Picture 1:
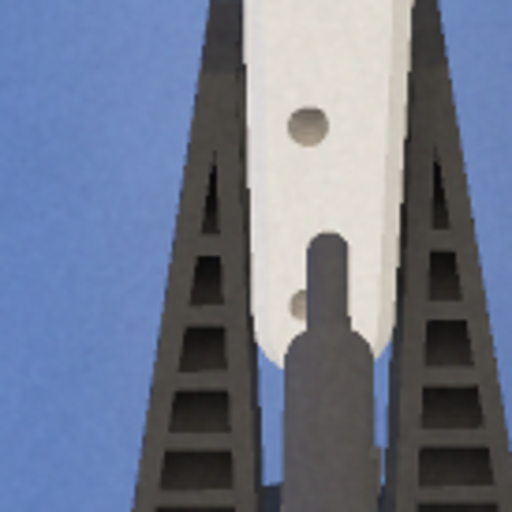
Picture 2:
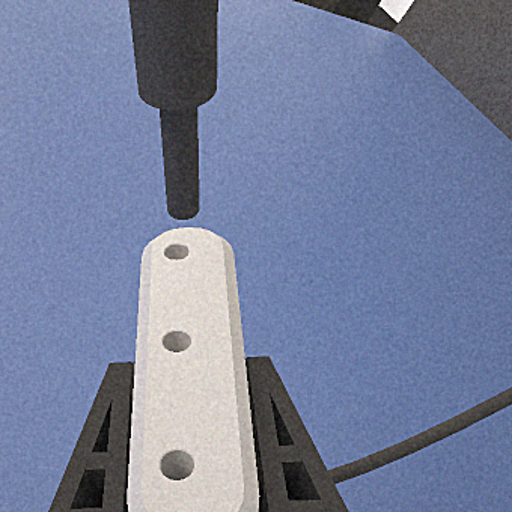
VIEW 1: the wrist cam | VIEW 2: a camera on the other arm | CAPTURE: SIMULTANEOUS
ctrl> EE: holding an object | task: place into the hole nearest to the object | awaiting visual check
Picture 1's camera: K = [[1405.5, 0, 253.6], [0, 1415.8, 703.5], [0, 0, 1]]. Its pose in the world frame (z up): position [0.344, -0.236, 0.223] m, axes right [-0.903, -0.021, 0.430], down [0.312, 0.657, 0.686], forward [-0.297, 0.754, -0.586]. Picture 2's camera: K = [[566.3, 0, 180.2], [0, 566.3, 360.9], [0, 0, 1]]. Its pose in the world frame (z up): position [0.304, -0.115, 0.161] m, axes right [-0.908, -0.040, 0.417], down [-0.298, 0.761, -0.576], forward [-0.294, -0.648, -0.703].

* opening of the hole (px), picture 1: (308, 127)
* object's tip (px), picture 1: (328, 248)
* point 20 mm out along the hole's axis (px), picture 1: (308, 238)
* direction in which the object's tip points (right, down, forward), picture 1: [0.03, -0.82, 0.57]
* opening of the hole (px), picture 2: (176, 340)
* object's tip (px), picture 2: (183, 209)
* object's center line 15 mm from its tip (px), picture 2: (177, 80)
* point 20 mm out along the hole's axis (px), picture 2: (169, 223)
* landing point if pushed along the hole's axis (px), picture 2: (188, 339)
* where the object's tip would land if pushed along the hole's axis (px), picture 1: (325, 126)
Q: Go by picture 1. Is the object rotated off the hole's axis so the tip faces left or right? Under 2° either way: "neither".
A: neither
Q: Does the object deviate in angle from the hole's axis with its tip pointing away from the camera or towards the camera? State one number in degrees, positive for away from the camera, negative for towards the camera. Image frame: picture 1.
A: -6.1
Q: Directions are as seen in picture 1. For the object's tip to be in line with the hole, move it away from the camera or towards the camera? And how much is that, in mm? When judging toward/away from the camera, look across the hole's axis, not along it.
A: 0.0 mm
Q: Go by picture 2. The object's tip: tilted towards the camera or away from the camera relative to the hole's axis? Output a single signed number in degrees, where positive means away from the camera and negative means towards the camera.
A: 6.1
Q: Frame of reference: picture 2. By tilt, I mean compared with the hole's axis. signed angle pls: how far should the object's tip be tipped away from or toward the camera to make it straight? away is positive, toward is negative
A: -6.1°
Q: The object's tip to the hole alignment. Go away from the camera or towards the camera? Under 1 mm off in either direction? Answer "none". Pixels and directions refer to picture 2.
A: none
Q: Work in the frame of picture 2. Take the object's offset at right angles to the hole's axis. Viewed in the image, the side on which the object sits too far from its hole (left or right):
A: Right
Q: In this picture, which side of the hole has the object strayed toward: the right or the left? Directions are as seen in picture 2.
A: It has strayed toward the right.
